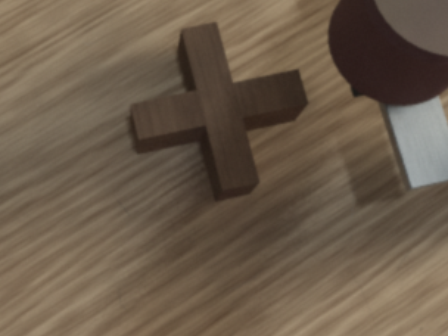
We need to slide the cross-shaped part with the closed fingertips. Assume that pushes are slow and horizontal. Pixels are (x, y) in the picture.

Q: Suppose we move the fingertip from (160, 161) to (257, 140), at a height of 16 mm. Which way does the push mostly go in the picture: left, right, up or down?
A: right

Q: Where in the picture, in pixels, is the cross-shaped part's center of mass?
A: (215, 112)

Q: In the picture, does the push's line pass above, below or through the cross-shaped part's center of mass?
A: Below it

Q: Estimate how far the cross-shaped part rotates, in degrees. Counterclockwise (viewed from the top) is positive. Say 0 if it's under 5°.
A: 32
